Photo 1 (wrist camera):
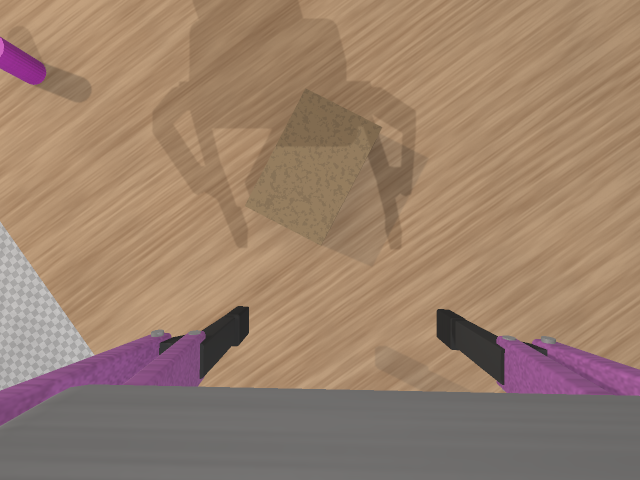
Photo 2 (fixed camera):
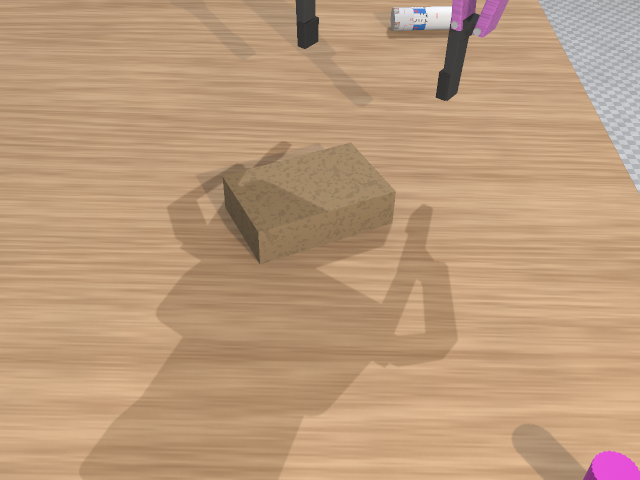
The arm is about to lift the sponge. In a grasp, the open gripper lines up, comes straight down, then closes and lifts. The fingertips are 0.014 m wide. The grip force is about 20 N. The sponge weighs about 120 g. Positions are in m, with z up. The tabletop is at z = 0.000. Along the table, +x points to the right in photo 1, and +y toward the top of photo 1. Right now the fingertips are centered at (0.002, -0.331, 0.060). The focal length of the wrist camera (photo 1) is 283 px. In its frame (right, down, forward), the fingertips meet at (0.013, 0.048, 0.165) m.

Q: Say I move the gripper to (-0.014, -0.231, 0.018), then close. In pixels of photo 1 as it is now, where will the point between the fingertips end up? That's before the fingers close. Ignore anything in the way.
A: (315, 169)

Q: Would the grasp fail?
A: No.
